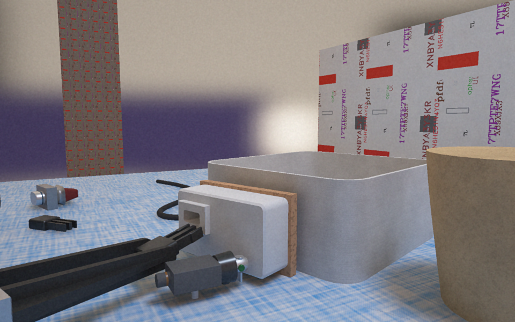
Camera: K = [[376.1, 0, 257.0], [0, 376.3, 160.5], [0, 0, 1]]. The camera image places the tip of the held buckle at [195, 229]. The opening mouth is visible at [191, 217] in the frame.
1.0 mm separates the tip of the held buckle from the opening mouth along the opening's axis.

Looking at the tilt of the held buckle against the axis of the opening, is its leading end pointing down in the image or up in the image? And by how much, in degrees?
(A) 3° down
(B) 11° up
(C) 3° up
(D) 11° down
B
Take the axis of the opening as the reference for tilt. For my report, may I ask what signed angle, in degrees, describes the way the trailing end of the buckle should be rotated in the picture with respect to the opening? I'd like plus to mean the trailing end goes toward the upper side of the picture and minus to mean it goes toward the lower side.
+11°
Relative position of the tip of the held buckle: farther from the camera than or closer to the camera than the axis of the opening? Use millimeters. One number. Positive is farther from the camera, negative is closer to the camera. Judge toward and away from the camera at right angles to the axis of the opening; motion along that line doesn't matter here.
-2.4
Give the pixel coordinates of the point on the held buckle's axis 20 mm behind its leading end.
[174, 241]
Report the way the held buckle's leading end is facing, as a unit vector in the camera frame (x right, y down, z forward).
[0.62, -0.27, 0.74]
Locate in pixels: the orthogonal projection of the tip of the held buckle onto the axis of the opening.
[190, 217]
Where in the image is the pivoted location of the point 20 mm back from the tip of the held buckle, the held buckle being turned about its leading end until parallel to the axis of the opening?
[173, 236]
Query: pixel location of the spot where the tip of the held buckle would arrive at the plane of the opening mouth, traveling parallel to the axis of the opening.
[196, 229]
